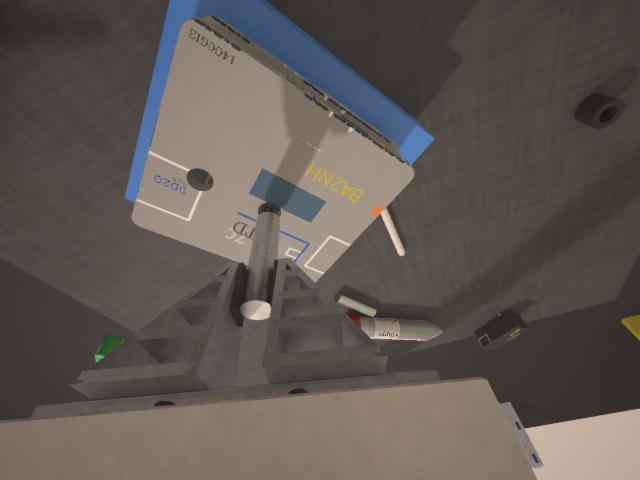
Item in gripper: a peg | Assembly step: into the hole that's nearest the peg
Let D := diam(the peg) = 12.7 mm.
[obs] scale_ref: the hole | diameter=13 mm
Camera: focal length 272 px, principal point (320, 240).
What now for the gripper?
It's lined up and straight, so push it straight in.
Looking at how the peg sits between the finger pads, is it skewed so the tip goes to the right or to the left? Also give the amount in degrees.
0.0°
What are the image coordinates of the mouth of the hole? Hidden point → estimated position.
(269, 211)
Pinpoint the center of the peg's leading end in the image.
(268, 221)
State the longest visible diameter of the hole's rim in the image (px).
23 px
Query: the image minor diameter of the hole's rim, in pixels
19 px
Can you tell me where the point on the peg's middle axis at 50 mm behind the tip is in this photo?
(258, 297)
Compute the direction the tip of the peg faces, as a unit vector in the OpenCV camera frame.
[-0.06, -0.66, 0.75]
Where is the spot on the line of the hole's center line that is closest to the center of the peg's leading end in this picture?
(268, 221)
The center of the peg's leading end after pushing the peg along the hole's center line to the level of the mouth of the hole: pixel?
(269, 212)
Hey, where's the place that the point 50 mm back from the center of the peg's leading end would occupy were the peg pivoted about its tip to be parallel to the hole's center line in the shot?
(258, 297)
